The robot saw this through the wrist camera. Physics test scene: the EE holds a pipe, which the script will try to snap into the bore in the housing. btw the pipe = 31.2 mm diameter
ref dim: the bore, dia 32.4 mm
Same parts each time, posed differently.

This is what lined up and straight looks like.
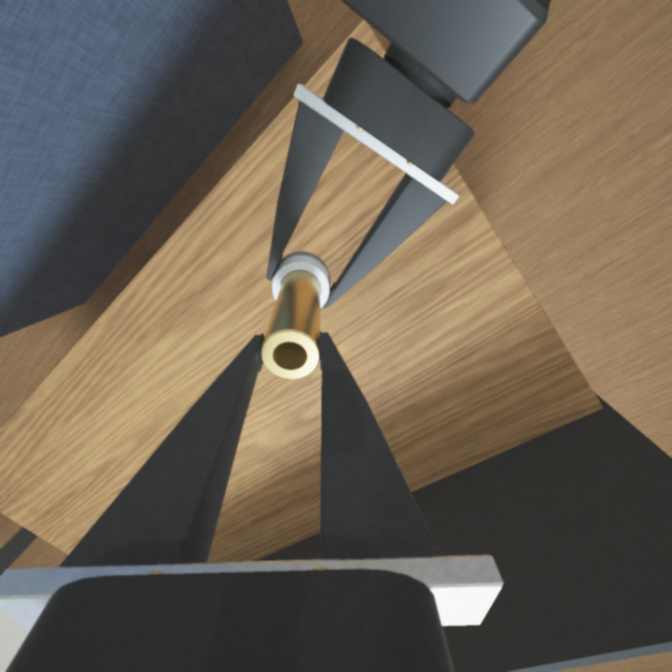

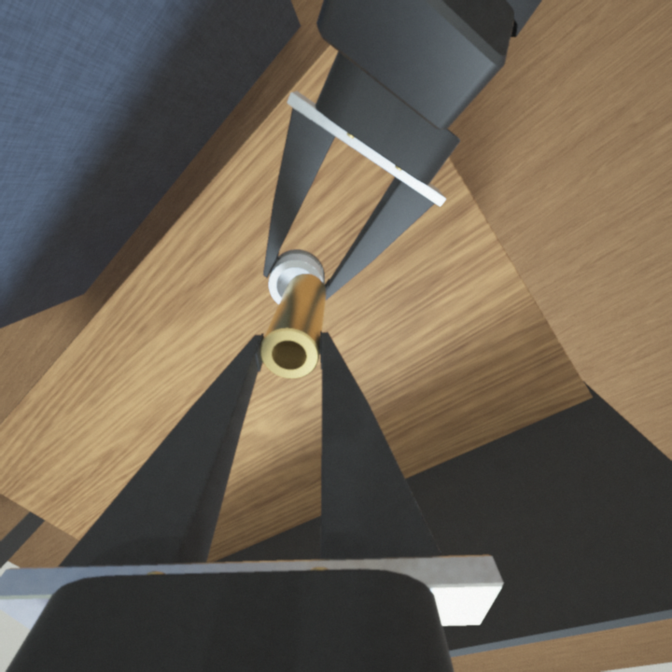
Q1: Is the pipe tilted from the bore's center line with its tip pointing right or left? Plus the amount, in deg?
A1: 4° right
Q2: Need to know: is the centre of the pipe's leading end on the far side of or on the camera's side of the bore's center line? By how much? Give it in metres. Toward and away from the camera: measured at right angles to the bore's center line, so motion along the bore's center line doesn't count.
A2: 0.002 m to the camera's side
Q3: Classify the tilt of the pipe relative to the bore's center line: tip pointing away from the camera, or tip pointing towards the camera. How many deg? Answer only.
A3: 3° away
